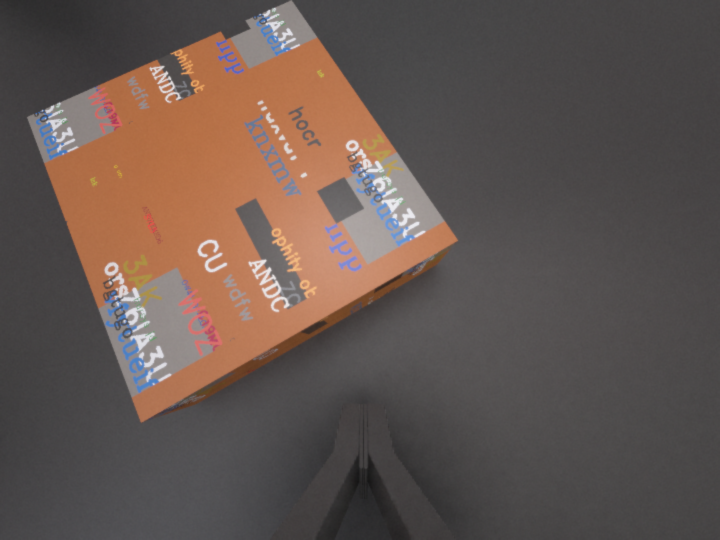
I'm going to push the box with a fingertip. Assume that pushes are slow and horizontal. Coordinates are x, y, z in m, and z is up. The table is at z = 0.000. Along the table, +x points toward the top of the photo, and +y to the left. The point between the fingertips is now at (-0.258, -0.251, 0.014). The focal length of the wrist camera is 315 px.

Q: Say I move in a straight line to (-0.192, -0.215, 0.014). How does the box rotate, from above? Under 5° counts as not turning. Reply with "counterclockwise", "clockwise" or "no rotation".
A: no rotation

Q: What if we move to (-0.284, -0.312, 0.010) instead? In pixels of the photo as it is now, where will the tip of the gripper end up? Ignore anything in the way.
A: (529, 493)

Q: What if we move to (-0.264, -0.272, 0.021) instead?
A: (422, 441)

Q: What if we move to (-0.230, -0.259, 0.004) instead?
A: (381, 343)

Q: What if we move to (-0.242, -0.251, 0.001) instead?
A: (363, 371)

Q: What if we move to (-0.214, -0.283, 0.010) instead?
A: (438, 303)

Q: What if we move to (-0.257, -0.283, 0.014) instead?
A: (448, 417)
